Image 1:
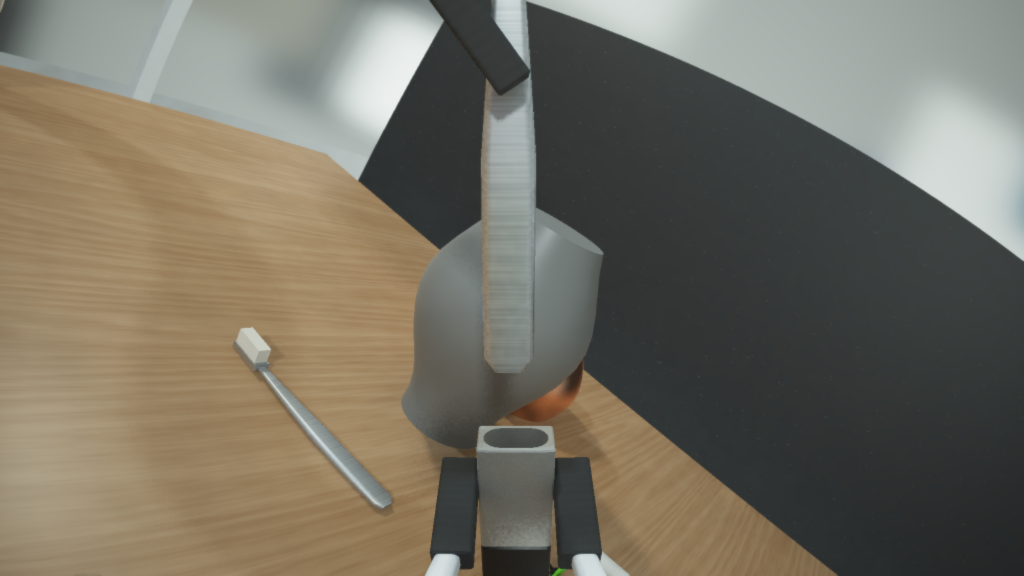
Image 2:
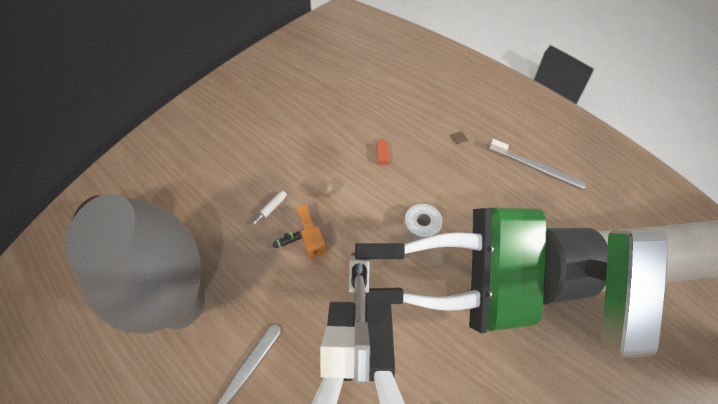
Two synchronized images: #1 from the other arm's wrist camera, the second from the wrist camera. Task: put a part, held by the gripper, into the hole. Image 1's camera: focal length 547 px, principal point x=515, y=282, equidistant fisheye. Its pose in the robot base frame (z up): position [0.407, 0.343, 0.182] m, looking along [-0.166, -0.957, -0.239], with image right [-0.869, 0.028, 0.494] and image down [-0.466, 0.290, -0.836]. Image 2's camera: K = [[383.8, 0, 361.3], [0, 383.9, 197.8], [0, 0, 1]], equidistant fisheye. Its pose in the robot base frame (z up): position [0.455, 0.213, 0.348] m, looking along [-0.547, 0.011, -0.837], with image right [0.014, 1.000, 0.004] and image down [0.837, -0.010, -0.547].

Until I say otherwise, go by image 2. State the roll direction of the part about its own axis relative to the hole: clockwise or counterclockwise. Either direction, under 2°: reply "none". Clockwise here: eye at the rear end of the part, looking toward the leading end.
none
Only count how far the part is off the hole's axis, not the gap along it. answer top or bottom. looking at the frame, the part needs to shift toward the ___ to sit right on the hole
top
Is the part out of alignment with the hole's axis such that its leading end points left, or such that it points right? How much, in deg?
0.3° left
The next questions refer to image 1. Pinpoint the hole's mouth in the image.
x=515, y=437
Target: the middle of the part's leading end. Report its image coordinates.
x=508, y=370
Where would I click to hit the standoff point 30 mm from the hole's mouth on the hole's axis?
x=515, y=339
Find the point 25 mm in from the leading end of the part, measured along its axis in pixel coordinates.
x=508, y=279
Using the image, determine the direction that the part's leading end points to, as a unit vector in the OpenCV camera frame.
[0.00, 0.96, 0.29]
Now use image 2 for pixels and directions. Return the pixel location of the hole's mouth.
x=359, y=276
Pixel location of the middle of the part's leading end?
x=359, y=284
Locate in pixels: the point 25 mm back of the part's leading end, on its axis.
x=359, y=292
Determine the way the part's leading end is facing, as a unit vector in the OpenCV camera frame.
[-0.01, 0.06, 1.00]
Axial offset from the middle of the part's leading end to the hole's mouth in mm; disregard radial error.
21.0 mm
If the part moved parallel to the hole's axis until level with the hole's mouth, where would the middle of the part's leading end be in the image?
x=359, y=279
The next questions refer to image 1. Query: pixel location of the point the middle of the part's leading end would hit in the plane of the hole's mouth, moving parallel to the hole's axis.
x=509, y=437
